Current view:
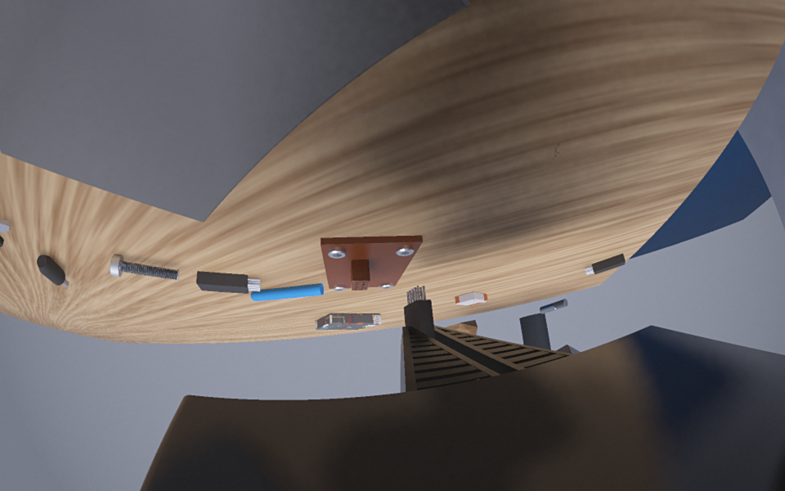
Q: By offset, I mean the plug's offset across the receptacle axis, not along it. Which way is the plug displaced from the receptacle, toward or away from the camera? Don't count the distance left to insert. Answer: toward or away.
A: away
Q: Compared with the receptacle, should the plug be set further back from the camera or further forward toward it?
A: Further forward
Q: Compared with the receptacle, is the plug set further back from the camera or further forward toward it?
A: Further back
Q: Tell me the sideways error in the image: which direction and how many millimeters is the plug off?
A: Right, 22 mm
